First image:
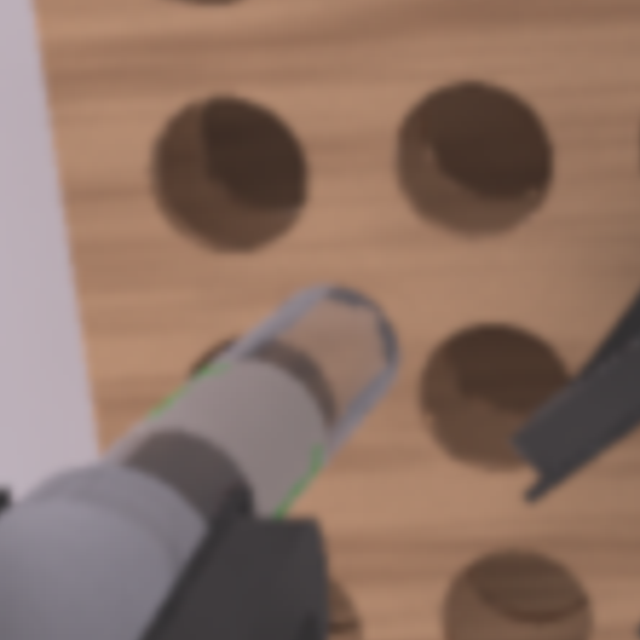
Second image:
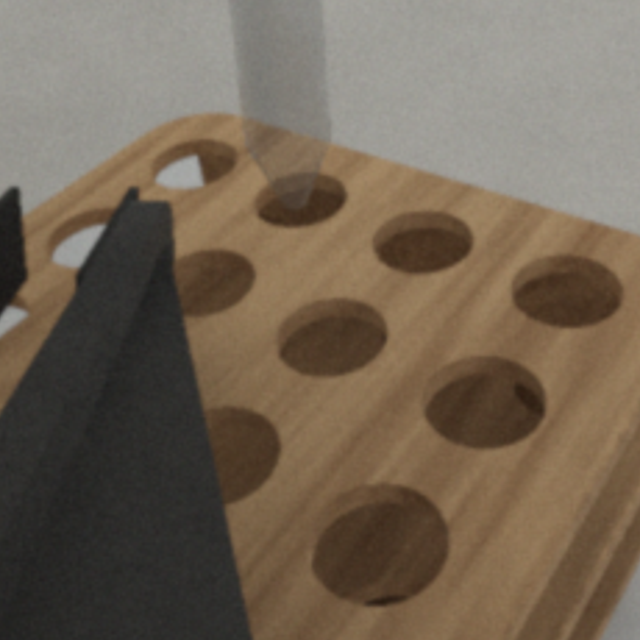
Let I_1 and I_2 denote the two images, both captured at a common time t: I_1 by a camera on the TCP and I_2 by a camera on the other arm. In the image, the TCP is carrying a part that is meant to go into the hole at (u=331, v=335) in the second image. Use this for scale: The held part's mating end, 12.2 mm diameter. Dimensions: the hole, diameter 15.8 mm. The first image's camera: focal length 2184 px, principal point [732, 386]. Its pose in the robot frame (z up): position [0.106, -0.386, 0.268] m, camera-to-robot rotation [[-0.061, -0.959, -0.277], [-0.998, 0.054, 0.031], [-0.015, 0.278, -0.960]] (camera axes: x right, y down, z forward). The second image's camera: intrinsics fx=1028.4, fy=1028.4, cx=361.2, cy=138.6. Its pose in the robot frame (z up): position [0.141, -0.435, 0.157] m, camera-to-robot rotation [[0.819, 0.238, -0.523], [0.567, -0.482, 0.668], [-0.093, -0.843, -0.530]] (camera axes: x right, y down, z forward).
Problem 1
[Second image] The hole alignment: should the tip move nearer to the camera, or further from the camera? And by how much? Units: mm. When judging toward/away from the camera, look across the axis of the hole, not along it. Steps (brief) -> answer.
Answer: The second image: tip at [294, 203], hole at [331, 335]
The first image: tip at [362, 321], hole at [473, 161]
Let g be the gap along the axis, d the offset away from the second image's camera, and s the offset to the right in the second image
s ≈ -2.3 mm
In the second image it looks 19.5 mm out along the axis: 0.74 g + 0.68 d + 0.01 s = 19.5
In the first image it looks 18.3 mm out along the axis: 0.22 g + 0.97 d - 0.13 s = 18.3
Solving: g = 11.8 mm, d = 15.9 mm
So: 15.9 mm nearer
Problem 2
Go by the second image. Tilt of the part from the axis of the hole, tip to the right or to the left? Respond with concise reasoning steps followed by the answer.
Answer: Tip at [294, 203]
30 mm back along its center line: [276, 12]
If it were straight, that would be at [265, 17]
The difference has a component of 12.0 px to the right
At about 7.67 px/mm, that's 12.0 / 7.67 = 1.6 mm
Its tail end leans asin(1.6 / 30) = 3° that way, so its tip points to the left
So: left
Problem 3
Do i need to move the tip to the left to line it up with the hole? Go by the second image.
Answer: no
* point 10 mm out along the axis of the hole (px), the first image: [459, 181]
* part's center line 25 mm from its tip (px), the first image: [289, 394]
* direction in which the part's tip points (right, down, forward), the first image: [0.08, -0.27, 0.96]
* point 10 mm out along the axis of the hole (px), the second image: [323, 280]
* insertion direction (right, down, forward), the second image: [0.09, 0.84, 0.53]
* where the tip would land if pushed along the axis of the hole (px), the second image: [304, 267]
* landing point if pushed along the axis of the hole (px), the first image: [383, 291]
